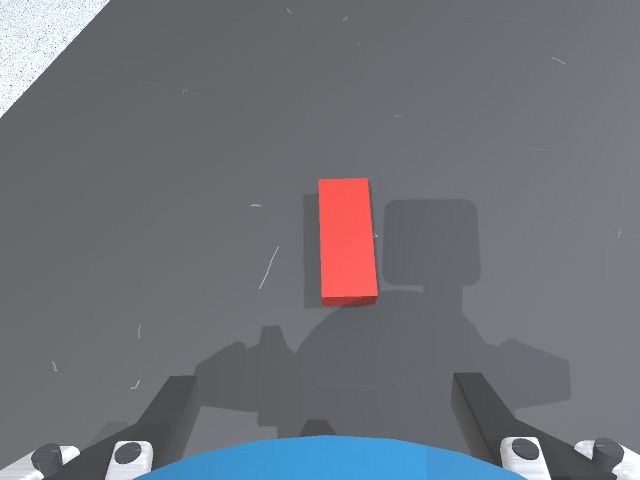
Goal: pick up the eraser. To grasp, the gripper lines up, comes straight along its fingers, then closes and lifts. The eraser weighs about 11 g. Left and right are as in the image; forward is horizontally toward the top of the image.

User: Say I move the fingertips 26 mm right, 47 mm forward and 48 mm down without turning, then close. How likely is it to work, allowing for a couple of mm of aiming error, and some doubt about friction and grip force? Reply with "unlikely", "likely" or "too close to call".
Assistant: too close to call

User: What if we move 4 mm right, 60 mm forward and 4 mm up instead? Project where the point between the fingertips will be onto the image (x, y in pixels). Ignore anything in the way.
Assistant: [339, 176]

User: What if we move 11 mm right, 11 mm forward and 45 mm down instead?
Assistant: [357, 370]

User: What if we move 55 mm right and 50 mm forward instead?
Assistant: [512, 211]

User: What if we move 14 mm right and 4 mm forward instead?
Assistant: [381, 373]

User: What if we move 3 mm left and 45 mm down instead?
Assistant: [315, 404]

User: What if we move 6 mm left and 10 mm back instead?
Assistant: [298, 436]

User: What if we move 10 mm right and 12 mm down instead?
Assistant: [361, 395]

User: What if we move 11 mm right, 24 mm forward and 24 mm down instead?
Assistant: [360, 318]
